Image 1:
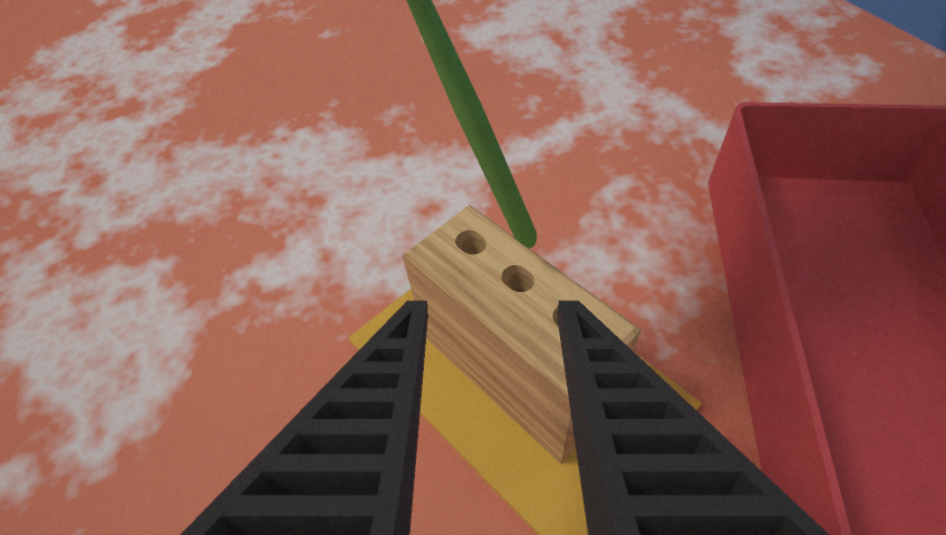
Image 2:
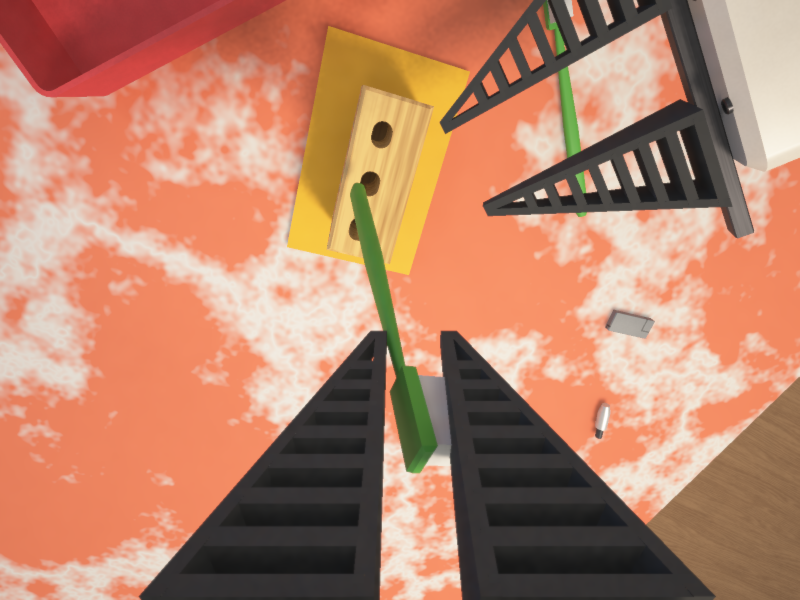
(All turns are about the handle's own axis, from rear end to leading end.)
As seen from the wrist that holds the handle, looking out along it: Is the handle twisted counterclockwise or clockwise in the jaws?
Clockwise
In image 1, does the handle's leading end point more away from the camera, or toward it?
Away
